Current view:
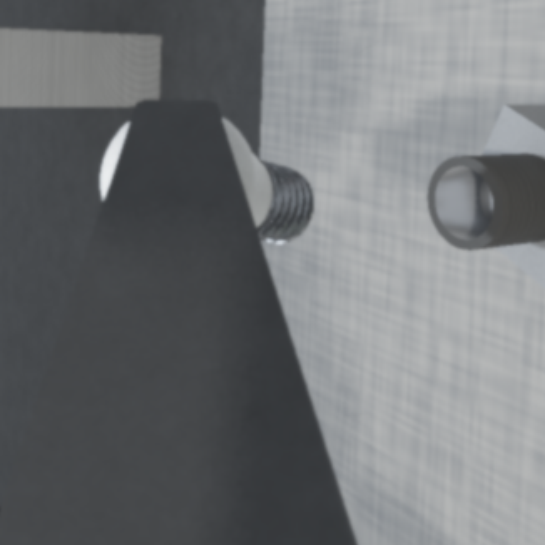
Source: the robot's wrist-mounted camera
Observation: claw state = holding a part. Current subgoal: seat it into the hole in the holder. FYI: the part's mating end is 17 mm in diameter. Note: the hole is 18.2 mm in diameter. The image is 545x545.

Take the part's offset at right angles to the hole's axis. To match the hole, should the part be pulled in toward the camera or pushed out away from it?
Pulled in
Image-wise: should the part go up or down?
Down
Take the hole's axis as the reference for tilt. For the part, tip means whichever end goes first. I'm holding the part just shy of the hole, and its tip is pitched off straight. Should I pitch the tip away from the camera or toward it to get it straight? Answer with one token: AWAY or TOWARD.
TOWARD
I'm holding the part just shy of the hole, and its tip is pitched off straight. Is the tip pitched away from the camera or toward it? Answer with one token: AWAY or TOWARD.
AWAY
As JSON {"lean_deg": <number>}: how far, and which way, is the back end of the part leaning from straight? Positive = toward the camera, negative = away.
{"lean_deg": 19}
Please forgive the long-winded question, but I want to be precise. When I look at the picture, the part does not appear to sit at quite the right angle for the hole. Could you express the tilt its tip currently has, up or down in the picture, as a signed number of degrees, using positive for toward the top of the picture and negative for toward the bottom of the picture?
-9°
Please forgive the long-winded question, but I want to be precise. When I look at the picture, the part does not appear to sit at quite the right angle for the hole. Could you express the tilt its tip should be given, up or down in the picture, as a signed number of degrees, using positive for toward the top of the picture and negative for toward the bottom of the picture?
+9°
